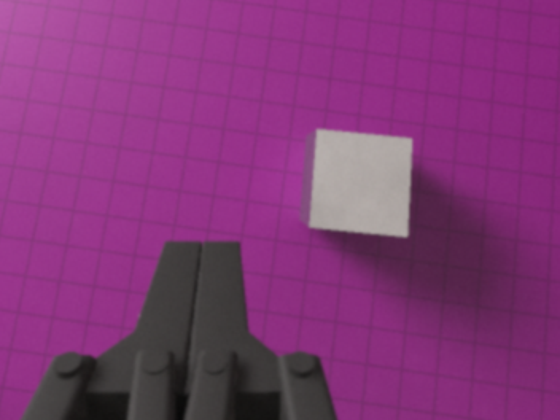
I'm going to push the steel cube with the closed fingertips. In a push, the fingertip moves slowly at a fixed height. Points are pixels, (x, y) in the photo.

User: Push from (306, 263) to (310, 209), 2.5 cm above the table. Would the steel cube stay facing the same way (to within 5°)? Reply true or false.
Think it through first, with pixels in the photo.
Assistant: In the photo, it goes mostly up.
The center of mass is at (352, 181).
The push's line passes left of the center of mass.
Pushing up, left of the center of mass, turns it clockwise.
Answer: false
